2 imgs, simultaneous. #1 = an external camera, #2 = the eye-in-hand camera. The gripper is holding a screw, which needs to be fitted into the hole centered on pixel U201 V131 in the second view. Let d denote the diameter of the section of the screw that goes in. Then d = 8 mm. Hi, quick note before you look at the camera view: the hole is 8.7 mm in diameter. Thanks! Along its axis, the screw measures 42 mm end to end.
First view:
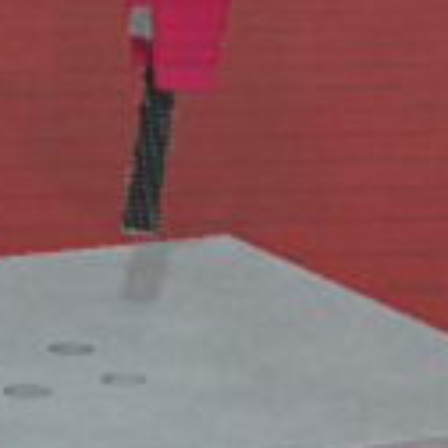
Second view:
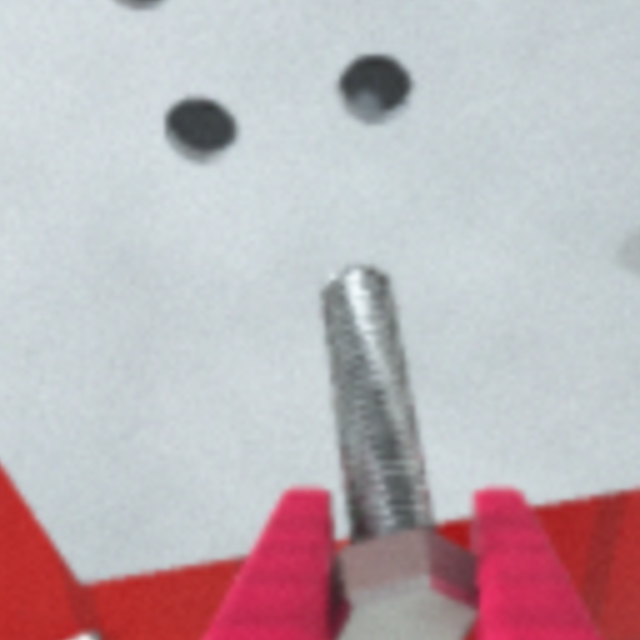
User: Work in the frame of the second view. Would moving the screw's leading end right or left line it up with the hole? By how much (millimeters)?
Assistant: Left, 19.7 mm
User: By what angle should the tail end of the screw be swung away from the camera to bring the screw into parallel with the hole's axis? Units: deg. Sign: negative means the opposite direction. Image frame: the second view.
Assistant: -7.1
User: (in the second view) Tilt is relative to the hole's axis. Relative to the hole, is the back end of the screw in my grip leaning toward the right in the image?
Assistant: Yes
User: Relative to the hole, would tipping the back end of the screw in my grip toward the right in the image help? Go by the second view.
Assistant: No
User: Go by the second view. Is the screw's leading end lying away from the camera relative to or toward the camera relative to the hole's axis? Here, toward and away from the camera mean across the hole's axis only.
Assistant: Away
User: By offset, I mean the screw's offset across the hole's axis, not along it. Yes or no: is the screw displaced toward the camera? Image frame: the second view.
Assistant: No
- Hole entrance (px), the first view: (124, 379)
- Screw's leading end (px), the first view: (138, 232)
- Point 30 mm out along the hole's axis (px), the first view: (128, 217)
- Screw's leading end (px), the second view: (356, 289)
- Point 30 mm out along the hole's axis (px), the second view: (161, 277)
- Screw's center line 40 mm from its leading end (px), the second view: (404, 612)
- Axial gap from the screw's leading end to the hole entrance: 22.3 mm
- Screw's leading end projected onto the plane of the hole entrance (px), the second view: (361, 183)
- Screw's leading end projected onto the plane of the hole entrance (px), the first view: (136, 349)
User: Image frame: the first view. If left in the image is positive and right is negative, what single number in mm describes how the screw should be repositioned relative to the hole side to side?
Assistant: +2.0 mm
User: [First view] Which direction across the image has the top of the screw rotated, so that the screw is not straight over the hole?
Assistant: Right
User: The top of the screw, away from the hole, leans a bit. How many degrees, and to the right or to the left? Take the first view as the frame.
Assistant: 6.6° to the right
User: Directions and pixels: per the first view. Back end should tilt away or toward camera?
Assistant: toward
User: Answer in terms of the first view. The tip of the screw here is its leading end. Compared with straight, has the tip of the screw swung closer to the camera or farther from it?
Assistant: closer
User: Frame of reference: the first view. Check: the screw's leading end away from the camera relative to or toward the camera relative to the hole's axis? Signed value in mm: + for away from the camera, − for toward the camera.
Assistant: +19.8
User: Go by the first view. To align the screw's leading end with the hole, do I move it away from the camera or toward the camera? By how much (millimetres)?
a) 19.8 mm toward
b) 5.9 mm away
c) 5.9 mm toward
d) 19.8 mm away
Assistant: a
